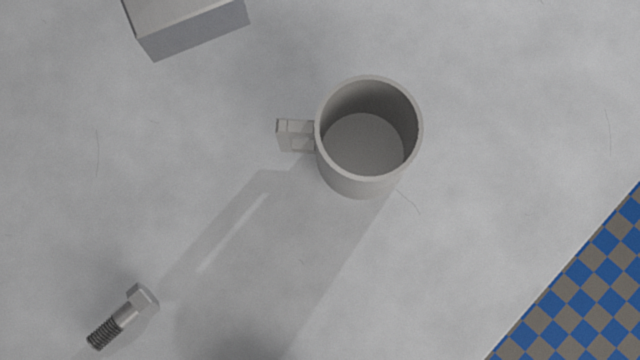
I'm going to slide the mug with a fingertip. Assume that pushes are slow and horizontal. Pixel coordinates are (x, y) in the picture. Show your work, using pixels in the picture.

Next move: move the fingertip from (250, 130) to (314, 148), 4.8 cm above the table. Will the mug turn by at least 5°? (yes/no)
Center of mass: (356, 143)
Looking along the push, its line passes 1.4 cm right of the center of mass.
Pushing on the right turns it counterclockwise.
Answer: yes
